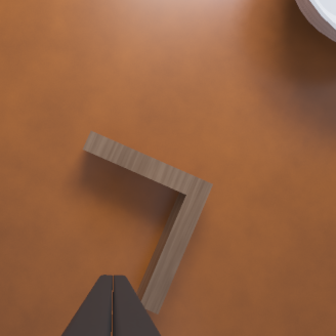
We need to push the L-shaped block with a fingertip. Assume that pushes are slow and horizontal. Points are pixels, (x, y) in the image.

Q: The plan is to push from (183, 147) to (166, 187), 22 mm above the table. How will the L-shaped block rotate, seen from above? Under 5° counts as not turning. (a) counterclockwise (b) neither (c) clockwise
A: b
